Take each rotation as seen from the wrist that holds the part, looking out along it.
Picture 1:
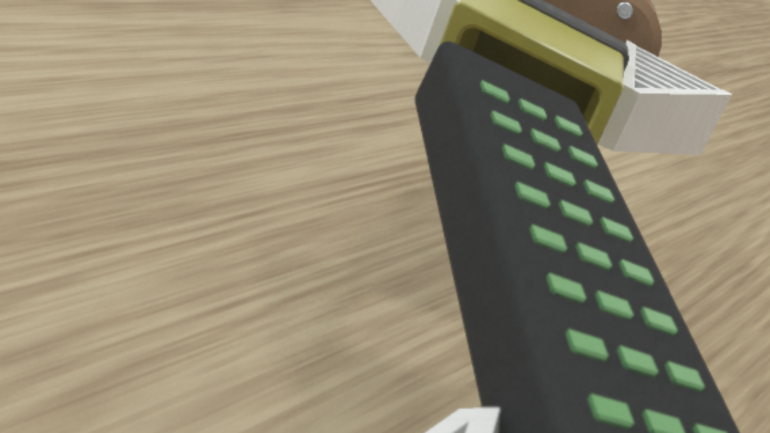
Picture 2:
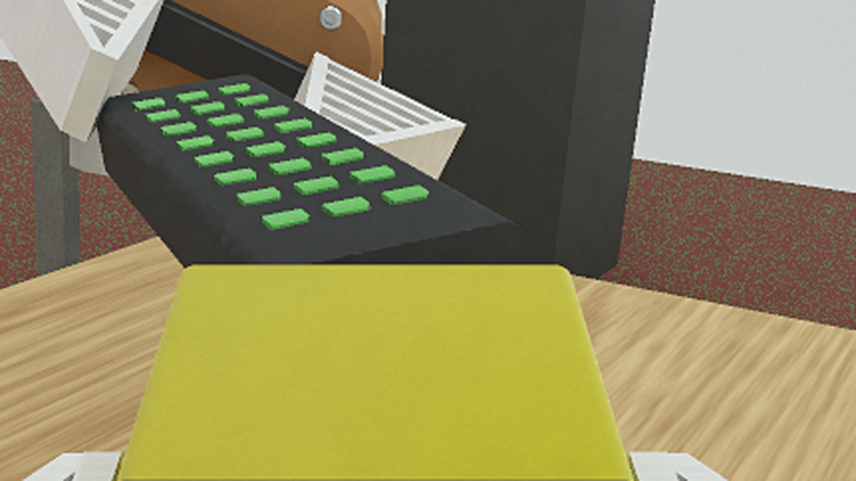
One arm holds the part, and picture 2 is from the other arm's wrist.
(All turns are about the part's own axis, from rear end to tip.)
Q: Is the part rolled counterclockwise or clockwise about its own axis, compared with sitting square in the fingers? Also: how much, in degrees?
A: clockwise, 32.9°
